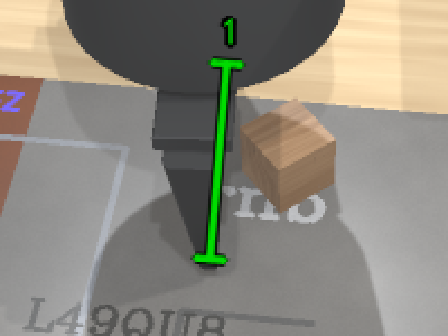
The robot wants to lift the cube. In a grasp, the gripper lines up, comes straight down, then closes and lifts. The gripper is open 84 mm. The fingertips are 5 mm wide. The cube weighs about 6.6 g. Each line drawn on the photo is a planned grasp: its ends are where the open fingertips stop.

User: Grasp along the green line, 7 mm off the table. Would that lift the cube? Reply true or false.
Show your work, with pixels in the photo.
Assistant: Open fingertips: [210, 259] and [226, 63]
Way in: clear.
Between the pads: nothing. They close 5 mm to the side of it.
Answer: false
